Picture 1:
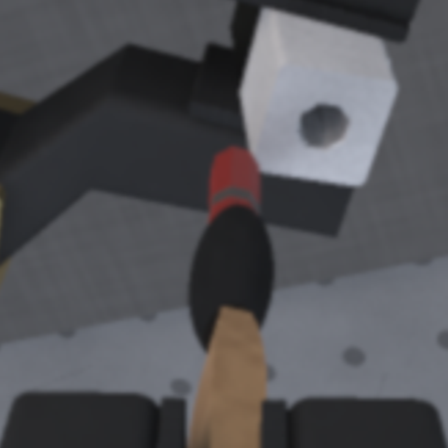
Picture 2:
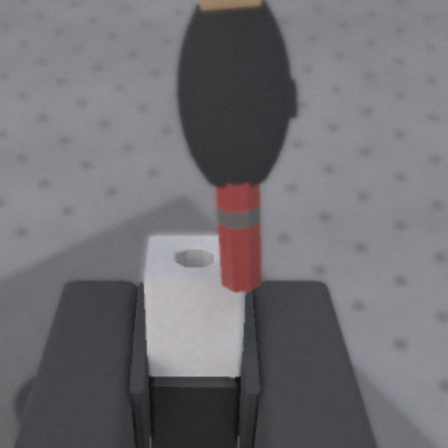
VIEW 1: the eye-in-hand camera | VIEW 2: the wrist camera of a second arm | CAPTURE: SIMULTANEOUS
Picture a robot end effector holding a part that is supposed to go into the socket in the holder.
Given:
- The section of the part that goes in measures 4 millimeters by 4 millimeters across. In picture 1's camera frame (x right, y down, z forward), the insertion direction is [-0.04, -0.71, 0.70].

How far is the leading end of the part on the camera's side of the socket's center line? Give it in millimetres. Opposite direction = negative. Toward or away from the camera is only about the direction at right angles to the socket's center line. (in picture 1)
-1.4
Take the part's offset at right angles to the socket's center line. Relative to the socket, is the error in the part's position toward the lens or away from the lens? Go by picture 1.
Away from the lens
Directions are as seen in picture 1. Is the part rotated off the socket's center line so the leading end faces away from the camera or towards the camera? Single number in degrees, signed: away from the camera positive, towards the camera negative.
7
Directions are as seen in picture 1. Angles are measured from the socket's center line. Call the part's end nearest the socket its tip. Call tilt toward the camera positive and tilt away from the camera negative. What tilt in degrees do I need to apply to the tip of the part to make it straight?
+7°
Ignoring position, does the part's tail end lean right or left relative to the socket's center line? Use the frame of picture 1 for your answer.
left
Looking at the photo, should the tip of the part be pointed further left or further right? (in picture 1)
It should be pointed further left.
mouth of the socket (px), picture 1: (323, 127)
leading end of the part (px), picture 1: (235, 168)
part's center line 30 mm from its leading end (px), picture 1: (228, 364)
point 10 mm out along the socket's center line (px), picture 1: (338, 192)
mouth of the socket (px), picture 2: (194, 257)
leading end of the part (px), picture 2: (241, 280)
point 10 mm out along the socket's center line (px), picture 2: (195, 169)
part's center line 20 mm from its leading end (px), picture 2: (233, 83)
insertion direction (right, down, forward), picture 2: [0.02, 0.83, 0.56]
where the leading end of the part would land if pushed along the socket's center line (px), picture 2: (241, 289)
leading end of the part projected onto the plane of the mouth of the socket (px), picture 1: (234, 161)
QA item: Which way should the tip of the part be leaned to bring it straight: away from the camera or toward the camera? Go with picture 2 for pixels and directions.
The tip should be leaned 7° toward the camera.
